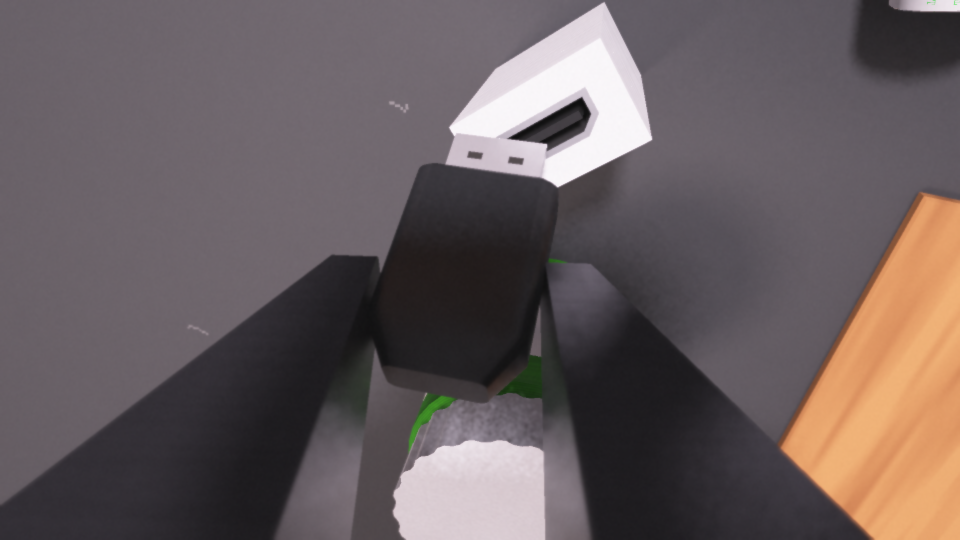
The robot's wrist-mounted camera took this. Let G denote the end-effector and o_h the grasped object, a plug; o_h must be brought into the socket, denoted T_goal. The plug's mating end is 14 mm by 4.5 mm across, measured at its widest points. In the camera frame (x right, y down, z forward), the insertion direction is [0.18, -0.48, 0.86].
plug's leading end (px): x=501, y=147
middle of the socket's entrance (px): x=548, y=133
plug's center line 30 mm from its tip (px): x=454, y=316
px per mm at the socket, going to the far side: 6.3
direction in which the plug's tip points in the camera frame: [0.22, -0.83, 0.52]
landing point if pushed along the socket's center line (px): x=504, y=142
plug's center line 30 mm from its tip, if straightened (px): x=460, y=231

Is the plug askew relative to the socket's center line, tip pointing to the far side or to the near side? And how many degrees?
near side, 28°

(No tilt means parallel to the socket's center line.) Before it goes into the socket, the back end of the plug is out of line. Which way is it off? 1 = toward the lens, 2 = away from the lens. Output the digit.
2

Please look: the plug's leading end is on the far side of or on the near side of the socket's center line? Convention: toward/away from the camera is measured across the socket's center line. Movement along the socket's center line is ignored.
far side

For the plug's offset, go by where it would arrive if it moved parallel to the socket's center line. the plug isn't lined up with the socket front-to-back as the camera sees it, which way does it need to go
forward, toward the camera

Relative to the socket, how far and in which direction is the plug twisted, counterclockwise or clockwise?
It's twisted 35° clockwise.

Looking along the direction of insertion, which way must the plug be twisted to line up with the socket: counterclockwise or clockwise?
counterclockwise
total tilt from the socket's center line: 28°
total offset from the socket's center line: 7.0 mm
